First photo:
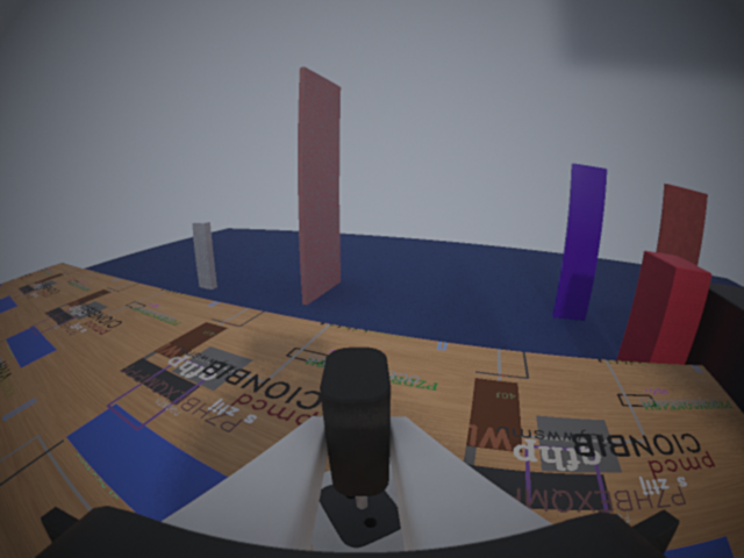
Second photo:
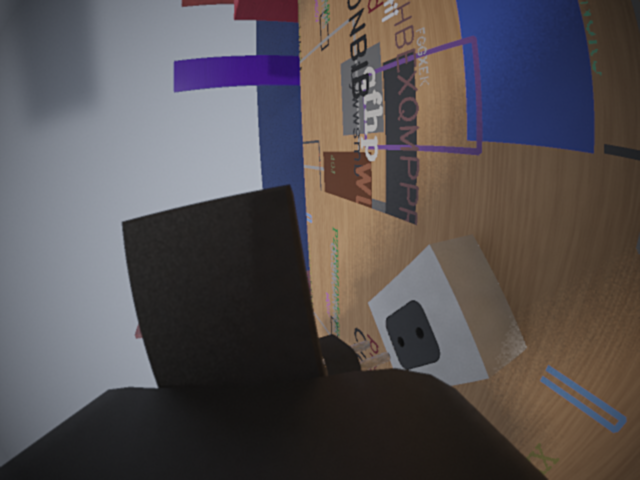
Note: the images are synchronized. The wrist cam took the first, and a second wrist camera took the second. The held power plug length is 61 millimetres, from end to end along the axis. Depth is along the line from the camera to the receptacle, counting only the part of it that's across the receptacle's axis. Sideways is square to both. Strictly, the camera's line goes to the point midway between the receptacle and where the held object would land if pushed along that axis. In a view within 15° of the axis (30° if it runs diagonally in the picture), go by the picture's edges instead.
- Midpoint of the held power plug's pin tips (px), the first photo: [362, 488]
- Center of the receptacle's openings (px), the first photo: [360, 508]
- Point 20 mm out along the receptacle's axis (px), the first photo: [359, 484]
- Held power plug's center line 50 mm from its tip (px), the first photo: [357, 396]
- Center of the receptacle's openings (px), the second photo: [409, 337]
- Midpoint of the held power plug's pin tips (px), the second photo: [377, 349]
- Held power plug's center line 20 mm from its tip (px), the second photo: [337, 363]
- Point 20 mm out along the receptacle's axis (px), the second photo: [375, 351]
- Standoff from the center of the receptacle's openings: 19.4 mm
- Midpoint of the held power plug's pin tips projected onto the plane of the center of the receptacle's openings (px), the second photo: [411, 336]
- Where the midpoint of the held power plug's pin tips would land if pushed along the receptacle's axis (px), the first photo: [362, 511]
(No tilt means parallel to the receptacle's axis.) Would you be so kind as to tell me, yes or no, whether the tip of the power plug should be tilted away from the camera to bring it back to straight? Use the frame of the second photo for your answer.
Yes
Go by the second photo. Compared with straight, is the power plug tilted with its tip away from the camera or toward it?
It's tilted with its tip toward the camera.
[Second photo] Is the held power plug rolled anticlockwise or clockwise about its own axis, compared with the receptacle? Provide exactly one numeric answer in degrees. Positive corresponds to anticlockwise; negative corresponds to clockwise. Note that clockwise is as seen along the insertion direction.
-28
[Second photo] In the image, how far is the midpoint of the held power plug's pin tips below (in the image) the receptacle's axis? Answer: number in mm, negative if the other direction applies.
-0.2
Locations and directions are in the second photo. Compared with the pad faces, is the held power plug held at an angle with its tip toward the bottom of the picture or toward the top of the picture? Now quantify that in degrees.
Up, 1°
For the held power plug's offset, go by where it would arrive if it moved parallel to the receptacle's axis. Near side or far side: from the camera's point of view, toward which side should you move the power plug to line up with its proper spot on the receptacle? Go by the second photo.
Far side
